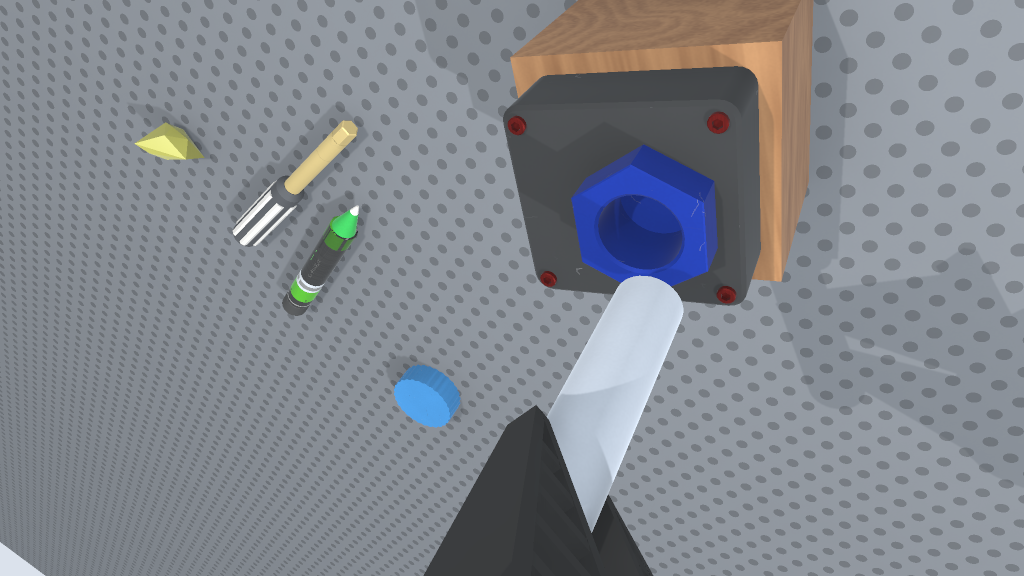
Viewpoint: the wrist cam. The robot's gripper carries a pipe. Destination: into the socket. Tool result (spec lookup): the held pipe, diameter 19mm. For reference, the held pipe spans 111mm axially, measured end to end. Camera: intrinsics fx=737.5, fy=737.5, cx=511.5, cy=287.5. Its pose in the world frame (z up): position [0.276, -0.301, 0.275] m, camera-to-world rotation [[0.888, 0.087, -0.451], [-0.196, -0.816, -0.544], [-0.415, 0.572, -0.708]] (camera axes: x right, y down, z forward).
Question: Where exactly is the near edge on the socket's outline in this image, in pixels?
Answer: (654, 202)
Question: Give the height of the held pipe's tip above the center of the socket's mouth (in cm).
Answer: 1.5
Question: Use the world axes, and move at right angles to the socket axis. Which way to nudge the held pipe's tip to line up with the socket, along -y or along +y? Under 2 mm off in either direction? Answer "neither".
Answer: +y
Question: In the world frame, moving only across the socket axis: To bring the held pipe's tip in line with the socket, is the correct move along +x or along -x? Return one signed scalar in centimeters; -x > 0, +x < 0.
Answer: 0.6
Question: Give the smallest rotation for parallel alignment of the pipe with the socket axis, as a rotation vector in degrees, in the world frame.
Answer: [0, 0, 0]
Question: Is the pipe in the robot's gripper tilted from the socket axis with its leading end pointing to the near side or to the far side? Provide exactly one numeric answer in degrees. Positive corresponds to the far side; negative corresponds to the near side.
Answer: 0.0
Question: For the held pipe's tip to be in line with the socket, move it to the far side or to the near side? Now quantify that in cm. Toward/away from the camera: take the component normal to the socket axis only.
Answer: 0.8 cm to the near side
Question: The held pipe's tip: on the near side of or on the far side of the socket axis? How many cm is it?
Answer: 0.8 cm to the far side
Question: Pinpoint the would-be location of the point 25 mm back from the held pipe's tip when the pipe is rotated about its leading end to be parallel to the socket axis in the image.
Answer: (619, 364)
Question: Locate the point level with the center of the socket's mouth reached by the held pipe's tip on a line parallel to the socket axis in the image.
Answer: (663, 273)
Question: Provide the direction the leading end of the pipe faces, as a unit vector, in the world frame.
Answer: [0.00, 0.00, -1.00]
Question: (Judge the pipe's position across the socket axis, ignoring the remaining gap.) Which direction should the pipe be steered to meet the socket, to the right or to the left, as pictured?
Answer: It should be steered to the left.
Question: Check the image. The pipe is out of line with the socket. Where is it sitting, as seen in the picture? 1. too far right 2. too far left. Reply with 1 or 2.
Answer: 1
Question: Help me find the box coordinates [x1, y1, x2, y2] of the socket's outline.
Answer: [597, 196, 681, 271]
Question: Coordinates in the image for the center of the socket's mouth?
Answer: (638, 235)
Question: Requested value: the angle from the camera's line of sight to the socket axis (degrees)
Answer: 36.3
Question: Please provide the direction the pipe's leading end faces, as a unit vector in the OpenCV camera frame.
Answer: [0.41, -0.57, 0.71]
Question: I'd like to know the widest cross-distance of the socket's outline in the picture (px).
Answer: 87
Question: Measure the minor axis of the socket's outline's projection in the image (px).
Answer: 70
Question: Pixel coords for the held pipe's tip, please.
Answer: (648, 304)
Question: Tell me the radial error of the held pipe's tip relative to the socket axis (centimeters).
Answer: 1.4
